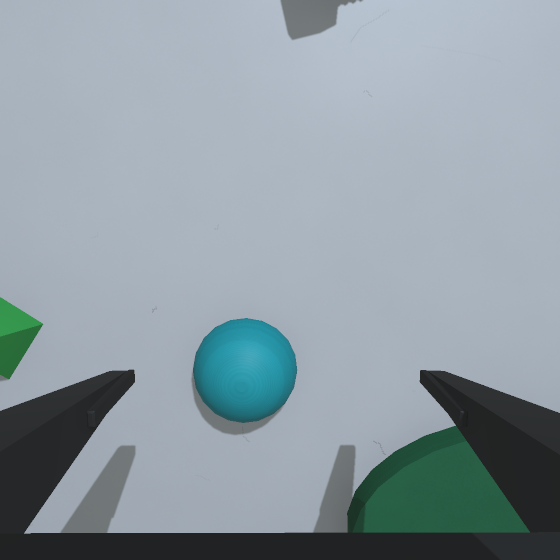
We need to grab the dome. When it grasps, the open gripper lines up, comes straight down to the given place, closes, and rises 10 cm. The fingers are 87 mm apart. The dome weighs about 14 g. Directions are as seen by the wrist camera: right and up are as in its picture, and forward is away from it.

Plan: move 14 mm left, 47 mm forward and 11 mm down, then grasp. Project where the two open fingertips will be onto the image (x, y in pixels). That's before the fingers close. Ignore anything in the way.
(135, 379) and (349, 379)

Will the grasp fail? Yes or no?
Yes
